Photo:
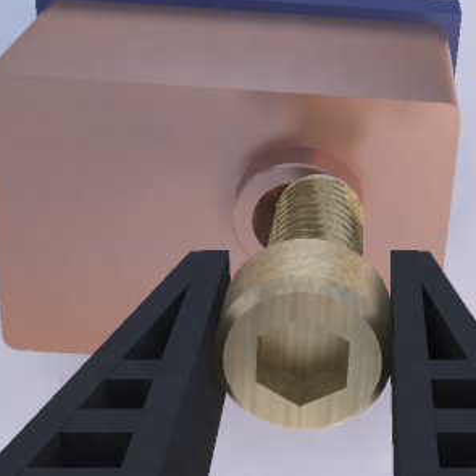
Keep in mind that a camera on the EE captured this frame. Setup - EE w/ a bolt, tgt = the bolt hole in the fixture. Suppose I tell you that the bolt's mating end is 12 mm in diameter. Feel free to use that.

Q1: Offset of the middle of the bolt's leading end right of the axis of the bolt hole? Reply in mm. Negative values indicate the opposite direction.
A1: 2.9

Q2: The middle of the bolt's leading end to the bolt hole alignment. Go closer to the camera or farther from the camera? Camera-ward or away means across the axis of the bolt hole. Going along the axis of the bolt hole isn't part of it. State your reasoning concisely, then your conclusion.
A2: Leading end at [319, 212], bolt hole at [297, 222]
Gap along the axis ≈ 7.7 mm
Pushed straight in, it lands at [322, 184]
Its miss has a component of 40.9 px closer to the camera
Scale that way ≈ 6.07 px/mm
Offset = 40.9 / 6.07 = 6.7 mm
=> Farther

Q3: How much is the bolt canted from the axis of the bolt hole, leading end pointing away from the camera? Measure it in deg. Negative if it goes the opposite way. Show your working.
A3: If it were straight, the bolt would be seen about 31° from end-on
It's seen about 26° from end-on
Its back end leans 31 - 26 = 5° closer to the camera, so its leading end points farther from the camera
=> 5

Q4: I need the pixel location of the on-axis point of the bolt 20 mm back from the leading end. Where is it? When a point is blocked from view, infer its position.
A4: [311, 286]

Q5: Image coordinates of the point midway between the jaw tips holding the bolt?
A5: [311, 303]

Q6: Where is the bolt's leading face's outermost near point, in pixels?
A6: [324, 173]

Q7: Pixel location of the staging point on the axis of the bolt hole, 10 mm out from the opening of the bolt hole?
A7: [291, 261]

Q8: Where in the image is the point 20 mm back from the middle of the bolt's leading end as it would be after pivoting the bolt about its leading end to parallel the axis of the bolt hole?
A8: [309, 299]

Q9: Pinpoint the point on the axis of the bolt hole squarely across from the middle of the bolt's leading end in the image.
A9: [292, 251]
